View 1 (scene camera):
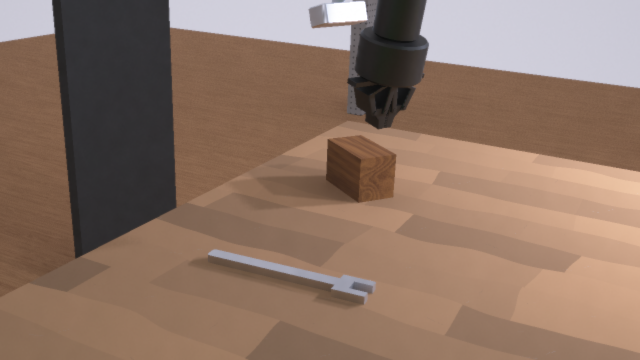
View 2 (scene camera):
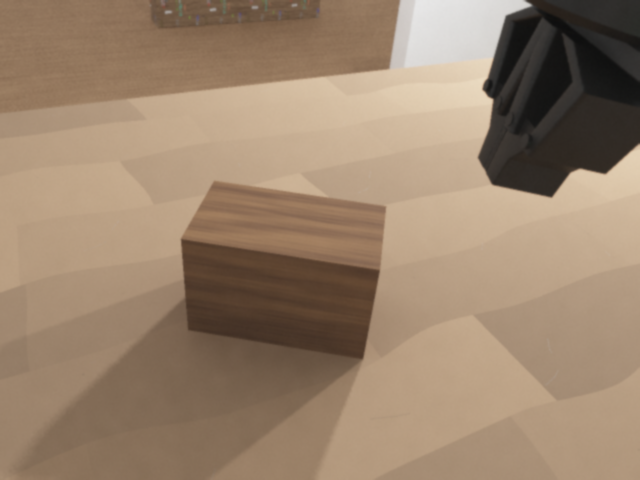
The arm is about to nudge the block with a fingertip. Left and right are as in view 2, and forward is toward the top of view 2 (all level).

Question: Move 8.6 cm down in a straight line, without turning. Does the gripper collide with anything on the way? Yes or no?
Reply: No
